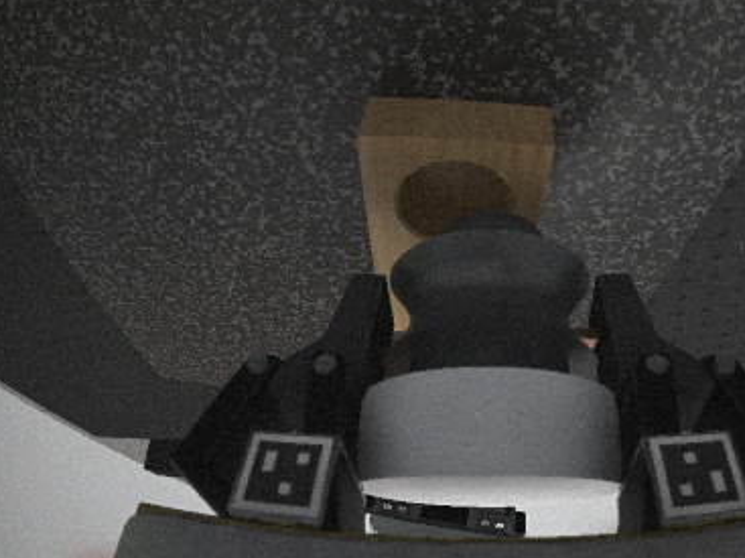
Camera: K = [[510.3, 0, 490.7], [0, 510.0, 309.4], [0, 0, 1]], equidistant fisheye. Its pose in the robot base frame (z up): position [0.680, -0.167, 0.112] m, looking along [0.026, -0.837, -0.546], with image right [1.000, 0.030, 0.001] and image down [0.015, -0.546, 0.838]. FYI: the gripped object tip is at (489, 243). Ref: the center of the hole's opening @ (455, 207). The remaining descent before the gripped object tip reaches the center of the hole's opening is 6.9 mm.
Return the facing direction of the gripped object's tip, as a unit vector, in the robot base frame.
[0.00, 0.10, -0.99]
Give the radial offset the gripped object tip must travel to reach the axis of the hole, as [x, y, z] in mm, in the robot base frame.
[-9.4, 6.5, 0.0]
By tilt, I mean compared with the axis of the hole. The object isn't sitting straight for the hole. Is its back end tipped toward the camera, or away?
Away
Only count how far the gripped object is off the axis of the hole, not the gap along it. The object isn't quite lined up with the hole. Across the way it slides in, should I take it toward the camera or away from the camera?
toward
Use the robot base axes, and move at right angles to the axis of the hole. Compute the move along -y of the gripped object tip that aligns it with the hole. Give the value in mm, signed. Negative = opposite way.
-6.5
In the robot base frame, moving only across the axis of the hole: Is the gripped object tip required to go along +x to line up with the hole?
No
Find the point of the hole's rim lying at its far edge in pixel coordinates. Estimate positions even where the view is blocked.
(455, 244)
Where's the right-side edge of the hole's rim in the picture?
(513, 209)
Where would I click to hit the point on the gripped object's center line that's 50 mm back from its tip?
(488, 428)
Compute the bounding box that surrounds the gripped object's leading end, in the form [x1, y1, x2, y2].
[437, 210, 542, 271]
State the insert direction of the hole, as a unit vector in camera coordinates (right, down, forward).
[0.00, -0.84, 0.55]
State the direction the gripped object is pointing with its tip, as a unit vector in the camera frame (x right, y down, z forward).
[0.00, -0.89, 0.46]
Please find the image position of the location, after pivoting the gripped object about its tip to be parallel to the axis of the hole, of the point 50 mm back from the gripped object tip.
(489, 421)
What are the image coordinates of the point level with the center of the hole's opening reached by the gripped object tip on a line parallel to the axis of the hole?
(489, 224)
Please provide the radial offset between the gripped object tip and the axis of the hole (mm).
11.4 mm
